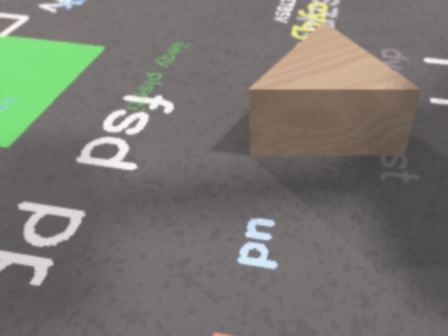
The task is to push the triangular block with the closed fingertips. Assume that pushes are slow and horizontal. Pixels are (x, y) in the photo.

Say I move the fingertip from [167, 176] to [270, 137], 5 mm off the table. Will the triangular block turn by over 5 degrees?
No
